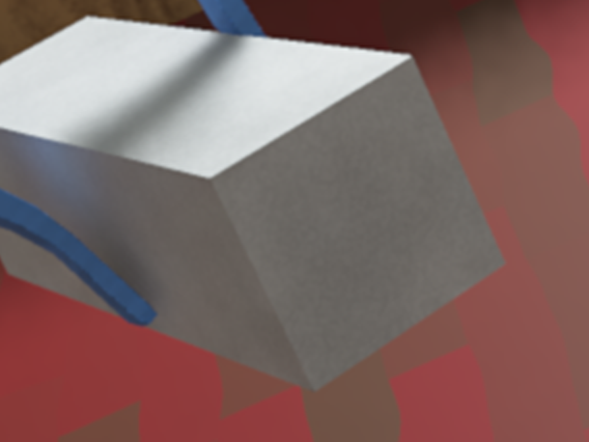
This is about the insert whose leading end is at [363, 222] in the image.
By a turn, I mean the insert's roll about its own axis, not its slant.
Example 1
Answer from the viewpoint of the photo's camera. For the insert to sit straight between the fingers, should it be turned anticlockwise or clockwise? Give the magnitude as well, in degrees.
Anticlockwise, 16.1°
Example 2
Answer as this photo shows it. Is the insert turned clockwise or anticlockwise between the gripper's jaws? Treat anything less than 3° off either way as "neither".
Clockwise
